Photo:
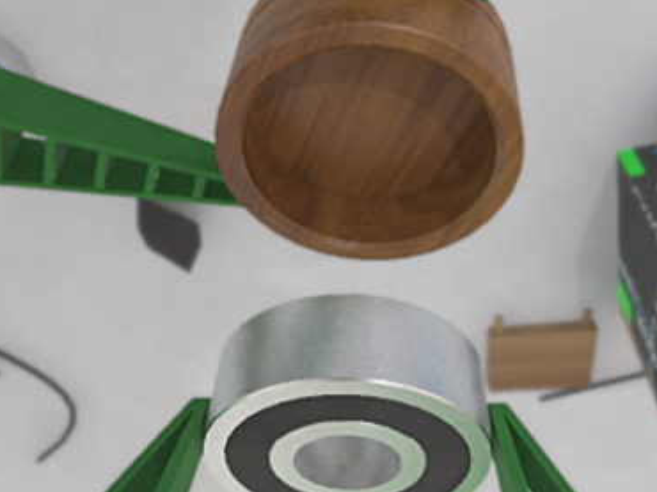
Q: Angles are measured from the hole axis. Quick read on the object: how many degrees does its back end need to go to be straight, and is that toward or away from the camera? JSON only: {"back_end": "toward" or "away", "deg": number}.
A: {"back_end": "away", "deg": 5}
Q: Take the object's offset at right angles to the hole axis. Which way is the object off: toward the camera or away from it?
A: Away from the camera, 18.3 mm.
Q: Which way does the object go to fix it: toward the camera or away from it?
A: Toward the camera, 18.3 mm.
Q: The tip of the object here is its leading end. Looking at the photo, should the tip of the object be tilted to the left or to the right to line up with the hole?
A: To the right.
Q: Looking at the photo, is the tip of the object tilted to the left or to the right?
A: To the left.
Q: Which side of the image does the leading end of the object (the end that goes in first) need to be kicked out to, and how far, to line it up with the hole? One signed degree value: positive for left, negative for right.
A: -2°
